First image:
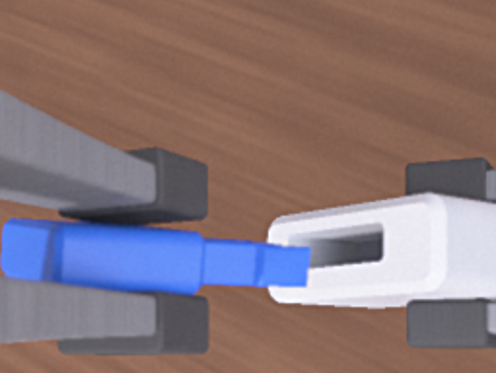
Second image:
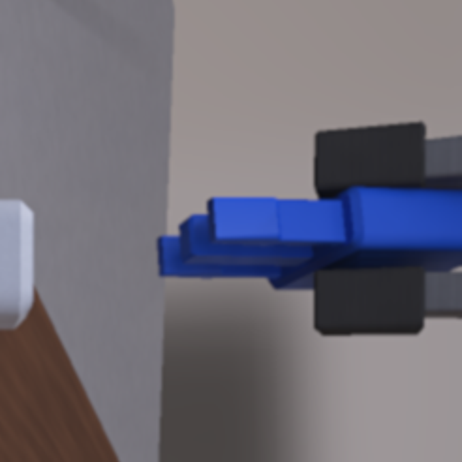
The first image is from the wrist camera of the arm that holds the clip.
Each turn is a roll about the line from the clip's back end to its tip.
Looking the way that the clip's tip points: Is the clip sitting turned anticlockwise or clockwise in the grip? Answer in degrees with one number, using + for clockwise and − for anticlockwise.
+10
